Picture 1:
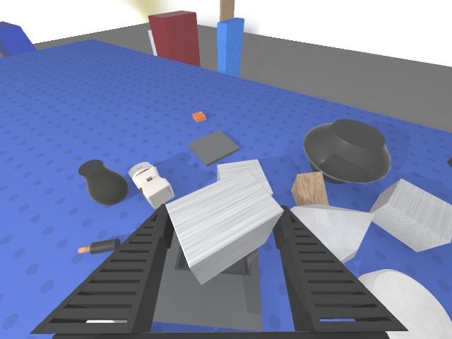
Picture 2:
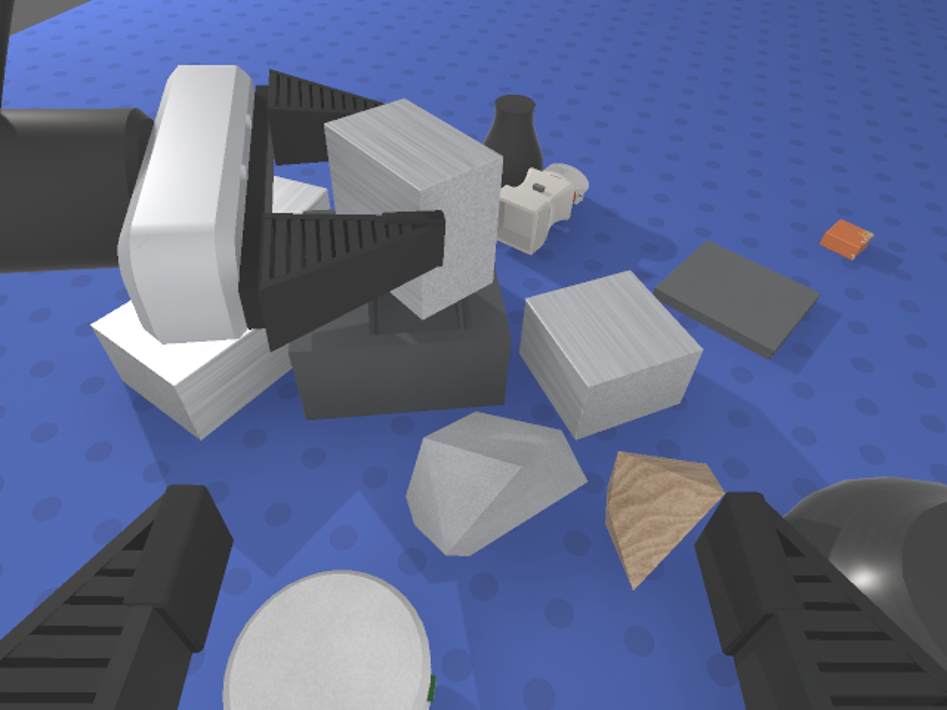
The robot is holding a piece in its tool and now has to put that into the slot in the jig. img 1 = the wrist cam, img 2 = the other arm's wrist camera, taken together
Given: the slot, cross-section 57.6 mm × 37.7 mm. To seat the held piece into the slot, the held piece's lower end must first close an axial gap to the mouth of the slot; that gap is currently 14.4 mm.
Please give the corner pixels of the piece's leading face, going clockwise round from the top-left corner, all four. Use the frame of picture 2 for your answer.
(342, 250), (408, 221), (491, 283), (422, 319)
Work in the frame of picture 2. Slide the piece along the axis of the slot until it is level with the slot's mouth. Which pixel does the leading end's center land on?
(416, 292)
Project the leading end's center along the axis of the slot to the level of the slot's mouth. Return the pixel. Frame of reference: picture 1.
(223, 246)
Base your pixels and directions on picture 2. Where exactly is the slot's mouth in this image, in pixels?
(416, 282)
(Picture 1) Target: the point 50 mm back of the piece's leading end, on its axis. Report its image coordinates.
(224, 212)
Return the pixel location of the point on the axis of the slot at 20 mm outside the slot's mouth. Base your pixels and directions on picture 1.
(215, 237)
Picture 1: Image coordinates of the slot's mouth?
(215, 245)
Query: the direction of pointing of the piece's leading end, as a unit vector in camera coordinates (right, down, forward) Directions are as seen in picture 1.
[-0.02, 0.66, 0.75]
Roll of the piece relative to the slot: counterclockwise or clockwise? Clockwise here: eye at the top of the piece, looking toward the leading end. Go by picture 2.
counterclockwise
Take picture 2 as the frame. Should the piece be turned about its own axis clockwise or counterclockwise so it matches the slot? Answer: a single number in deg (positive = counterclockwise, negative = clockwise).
-34.0
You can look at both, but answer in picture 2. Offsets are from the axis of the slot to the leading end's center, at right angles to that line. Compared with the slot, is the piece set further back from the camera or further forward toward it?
Further forward
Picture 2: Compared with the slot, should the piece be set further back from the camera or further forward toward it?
Further back
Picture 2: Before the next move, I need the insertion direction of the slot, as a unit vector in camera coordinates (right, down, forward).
[-0.03, 0.68, 0.73]
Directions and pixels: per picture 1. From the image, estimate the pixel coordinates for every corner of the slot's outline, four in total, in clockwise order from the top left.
(187, 221), (247, 226), (248, 272), (177, 266)
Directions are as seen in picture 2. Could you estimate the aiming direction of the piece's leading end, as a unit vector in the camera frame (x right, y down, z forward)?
[-0.04, 0.69, 0.72]
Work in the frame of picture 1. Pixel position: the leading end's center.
(223, 241)
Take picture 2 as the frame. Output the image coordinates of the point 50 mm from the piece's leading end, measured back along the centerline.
(411, 154)
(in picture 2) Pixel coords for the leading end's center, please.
(415, 266)
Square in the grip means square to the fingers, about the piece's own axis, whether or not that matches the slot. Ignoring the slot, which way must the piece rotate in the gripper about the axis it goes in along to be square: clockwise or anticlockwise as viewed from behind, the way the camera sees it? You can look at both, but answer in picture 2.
clockwise
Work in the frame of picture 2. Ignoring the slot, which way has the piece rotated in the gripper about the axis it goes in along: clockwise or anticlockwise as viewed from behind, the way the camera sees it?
anticlockwise
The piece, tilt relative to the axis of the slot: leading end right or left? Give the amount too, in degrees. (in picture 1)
right, 0.9°
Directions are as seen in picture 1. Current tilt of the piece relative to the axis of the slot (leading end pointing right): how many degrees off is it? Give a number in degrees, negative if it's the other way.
0.9
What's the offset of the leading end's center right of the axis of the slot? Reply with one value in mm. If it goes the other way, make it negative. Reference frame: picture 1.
6.9
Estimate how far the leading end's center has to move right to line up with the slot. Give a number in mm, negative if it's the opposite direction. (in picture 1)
-6.9
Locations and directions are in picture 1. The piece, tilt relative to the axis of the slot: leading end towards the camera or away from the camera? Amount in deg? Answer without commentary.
towards, 0.8°
